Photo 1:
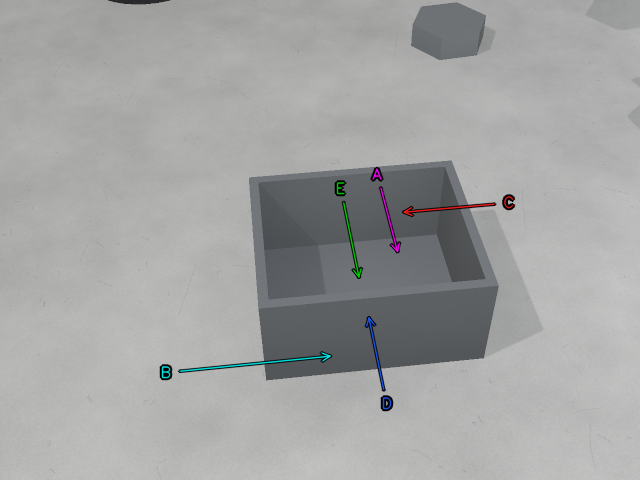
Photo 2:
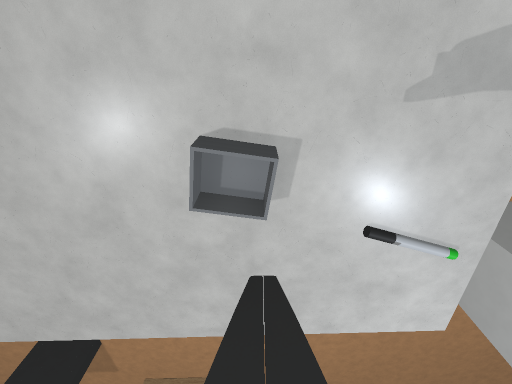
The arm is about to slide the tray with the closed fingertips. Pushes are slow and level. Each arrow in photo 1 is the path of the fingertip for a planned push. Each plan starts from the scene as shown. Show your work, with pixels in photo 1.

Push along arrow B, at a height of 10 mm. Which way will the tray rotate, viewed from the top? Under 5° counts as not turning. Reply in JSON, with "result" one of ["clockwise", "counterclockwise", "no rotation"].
Center of mass: [362, 273]
Path: [179, 371] to [330, 356]
Looking along the push, its line passes 37 mm right of the center of mass.
Pushing on the right turns it counterclockwise.
Answer: {"result": "counterclockwise"}

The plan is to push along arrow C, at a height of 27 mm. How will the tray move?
Center of mass: [362, 273]
Path: [494, 204] to [404, 212]
Looking along the push, its line passes 26 mm right of the center of mass.
Pushing on the right turns it counterclockwise.
Answer: It slides, and turns counterclockwise by about 15° (seen from above).
